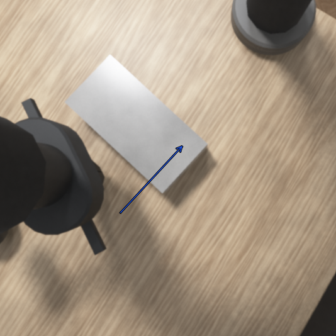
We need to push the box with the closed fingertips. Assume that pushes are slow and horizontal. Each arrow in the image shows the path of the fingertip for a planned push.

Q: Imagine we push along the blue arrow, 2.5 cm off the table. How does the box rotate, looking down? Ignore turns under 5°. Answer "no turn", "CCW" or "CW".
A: CCW
